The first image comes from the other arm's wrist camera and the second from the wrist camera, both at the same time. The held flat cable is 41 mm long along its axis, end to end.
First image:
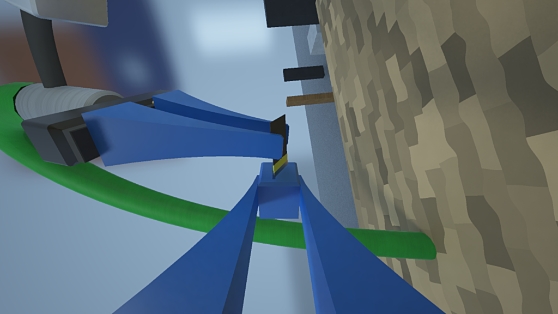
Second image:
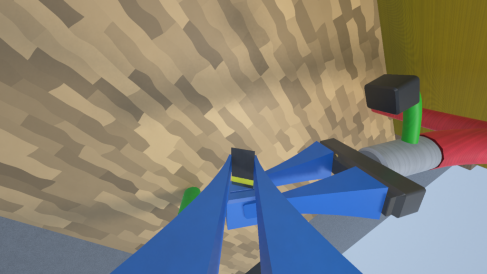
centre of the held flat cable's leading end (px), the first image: (281, 170)
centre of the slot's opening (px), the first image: (274, 170)
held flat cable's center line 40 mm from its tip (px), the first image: (278, 119)
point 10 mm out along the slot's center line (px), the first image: (274, 159)
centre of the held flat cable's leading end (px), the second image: (242, 186)
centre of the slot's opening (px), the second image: (242, 190)
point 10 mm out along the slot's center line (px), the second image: (242, 182)
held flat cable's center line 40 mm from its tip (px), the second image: (242, 150)
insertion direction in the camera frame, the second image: [-0.01, 0.92, 0.38]
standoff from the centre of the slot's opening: 1 mm
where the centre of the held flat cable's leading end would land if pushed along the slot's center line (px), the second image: (242, 187)
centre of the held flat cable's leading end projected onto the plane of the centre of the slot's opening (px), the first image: (281, 171)
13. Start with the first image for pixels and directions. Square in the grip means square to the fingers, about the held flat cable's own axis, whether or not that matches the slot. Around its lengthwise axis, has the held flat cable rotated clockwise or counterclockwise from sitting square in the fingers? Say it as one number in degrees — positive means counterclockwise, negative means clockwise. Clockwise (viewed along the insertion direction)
-16
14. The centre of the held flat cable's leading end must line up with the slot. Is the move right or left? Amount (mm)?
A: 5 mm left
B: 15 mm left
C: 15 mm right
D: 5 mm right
A
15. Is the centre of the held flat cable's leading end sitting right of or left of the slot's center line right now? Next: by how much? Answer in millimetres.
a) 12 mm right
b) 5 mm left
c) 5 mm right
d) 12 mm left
c
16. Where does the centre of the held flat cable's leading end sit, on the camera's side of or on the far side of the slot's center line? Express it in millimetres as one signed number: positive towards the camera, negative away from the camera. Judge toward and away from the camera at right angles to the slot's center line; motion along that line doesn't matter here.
1
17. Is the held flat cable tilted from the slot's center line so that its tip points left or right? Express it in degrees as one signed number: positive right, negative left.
3
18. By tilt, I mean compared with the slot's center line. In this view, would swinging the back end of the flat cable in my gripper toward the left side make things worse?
Yes
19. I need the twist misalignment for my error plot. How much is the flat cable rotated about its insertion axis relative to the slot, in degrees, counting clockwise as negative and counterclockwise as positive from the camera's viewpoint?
-29°
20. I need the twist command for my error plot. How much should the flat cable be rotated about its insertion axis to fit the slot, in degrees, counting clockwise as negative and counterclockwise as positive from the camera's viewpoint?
29°
